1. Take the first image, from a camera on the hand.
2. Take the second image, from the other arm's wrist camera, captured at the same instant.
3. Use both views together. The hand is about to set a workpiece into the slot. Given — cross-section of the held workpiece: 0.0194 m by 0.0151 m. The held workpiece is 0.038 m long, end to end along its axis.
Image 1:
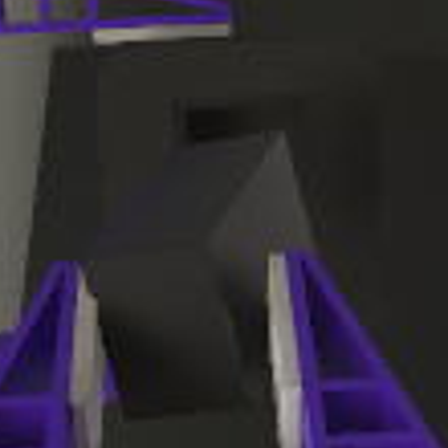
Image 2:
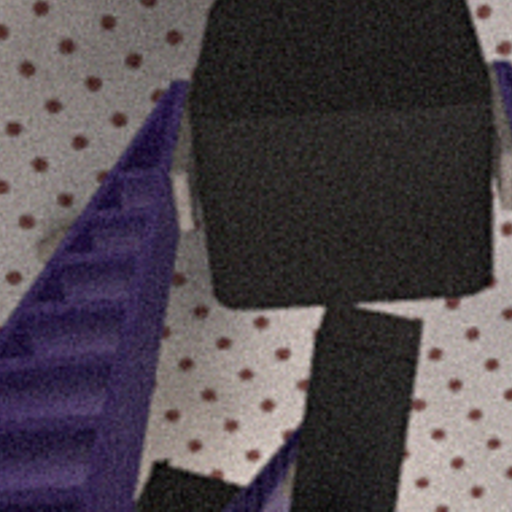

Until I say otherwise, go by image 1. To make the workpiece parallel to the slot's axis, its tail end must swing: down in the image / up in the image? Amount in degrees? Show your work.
Tip at (247, 207)
30 mm back along its center line: (184, 305)
If it were straight, that would be at (256, 249)
The difference has a component of 59.3 px down in the image
At about 8.99 px/mm, that's 59.3 / 8.99 = 6.6 mm
Its tail end leans asin(6.6 / 30) = 13° that way, so its tip points up in the image
=> up, 13 degrees

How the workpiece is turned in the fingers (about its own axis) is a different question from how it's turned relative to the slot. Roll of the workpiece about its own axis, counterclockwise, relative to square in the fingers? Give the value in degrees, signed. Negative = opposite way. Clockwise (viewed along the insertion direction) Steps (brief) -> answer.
Across its tip, its midline runs from (229, 138) to (265, 275)
Square in the fingers, that would run from (244, 137) to (250, 276)
So it's rolled about 12° counterclockwise
=> 12

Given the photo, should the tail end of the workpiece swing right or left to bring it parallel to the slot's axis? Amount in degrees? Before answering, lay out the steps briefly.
Tip at (247, 207)
30 mm back along its center line: (184, 305)
If it were straight, that would be at (256, 249)
The difference has a component of 72.3 px left
At about 8.98 px/mm, that's 72.3 / 8.98 = 8.1 mm
Its tail end leans asin(8.1 / 30) = 16° that way, so its tip points right
=> right, 16 degrees

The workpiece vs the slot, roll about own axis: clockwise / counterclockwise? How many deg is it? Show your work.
Across its tip, its midline runs from (229, 138) to (265, 275)
Matched to the slot, that would run from (242, 137) to (252, 276)
So it's rolled about 10° counterclockwise
=> counterclockwise, 10 degrees
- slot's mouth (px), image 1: (245, 180)
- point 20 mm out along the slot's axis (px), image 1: (249, 200)
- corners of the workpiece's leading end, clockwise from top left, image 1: (175, 147), (283, 128), (319, 267), (212, 282)
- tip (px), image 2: (370, 328)
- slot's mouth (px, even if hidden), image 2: (363, 213)
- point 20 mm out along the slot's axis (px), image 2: (368, 301)
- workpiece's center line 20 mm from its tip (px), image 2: (355, 430)
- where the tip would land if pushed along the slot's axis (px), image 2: (363, 215)
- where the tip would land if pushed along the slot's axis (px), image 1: (241, 180)
